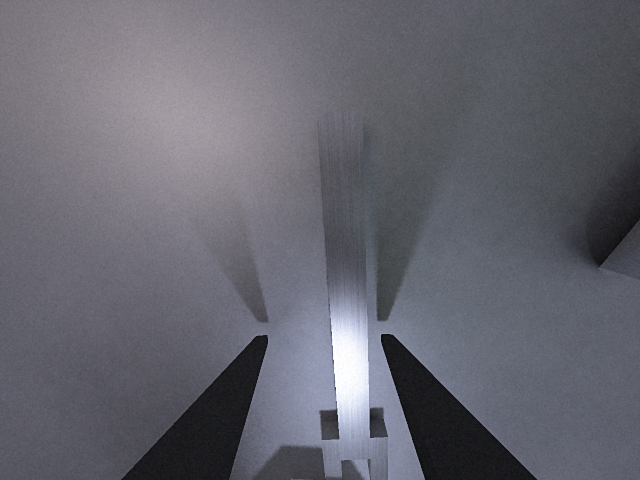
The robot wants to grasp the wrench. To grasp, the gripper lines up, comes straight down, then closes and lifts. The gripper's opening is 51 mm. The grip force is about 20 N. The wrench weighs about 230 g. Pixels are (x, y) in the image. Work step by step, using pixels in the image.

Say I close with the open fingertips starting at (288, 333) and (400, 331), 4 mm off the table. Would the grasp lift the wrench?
Way in: clear.
The fingers overlap it by 5 mm from their tips.
Width at the pads: 15 mm
Once gripped, the pads press on it head-on.
Weight: about 230 g
Center of mass: (349, 353), 12 mm horizontally from the middle of where it's gripped
The pads can hold that.
Answer: Yes
